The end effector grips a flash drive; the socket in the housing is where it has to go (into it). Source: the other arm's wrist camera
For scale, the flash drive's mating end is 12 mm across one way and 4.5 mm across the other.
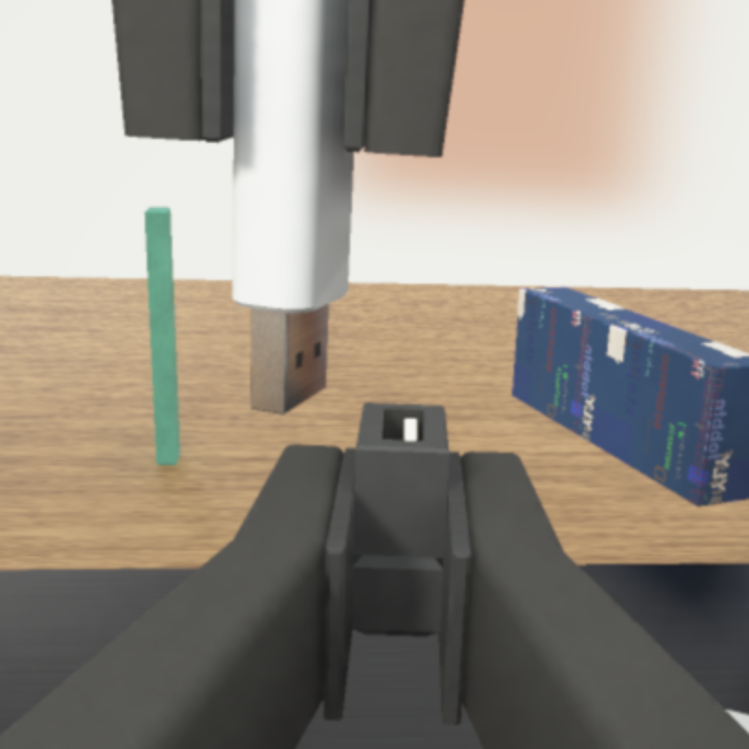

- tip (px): (289, 398)
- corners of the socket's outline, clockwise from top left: (384, 408), (423, 409), (424, 441), (381, 439)
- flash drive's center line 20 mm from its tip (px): (293, 227)
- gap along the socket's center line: 2.2 mm
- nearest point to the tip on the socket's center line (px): (404, 405)
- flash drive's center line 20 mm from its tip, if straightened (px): (289, 227)
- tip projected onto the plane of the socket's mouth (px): (289, 416)
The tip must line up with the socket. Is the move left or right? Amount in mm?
13.5 mm right
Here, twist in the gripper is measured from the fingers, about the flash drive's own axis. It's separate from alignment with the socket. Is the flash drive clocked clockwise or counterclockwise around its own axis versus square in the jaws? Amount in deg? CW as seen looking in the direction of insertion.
18° clockwise
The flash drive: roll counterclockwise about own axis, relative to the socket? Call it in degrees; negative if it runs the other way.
-18
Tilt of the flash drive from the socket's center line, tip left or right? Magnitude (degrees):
1° left
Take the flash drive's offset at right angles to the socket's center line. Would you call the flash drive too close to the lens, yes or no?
No
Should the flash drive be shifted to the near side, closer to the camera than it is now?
Yes
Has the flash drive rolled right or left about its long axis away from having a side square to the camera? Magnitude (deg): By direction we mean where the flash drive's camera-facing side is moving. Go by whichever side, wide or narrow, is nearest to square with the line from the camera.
24° left
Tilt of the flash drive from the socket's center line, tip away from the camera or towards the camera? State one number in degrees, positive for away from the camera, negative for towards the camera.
1
